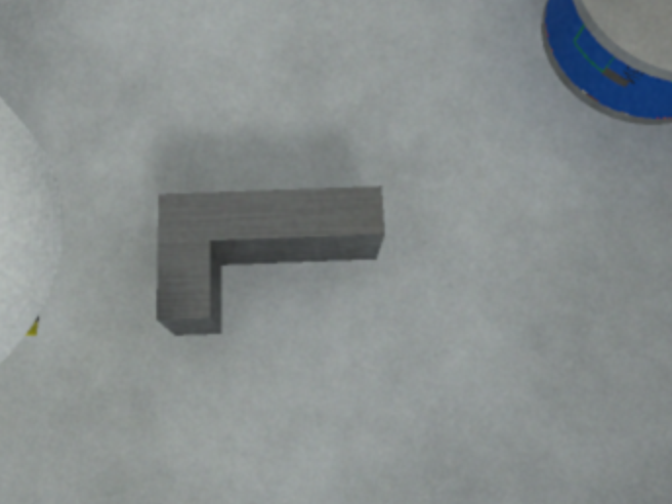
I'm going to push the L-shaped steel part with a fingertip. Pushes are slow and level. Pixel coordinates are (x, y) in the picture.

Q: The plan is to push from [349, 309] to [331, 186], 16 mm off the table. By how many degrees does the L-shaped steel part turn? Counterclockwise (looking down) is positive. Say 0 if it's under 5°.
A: 35
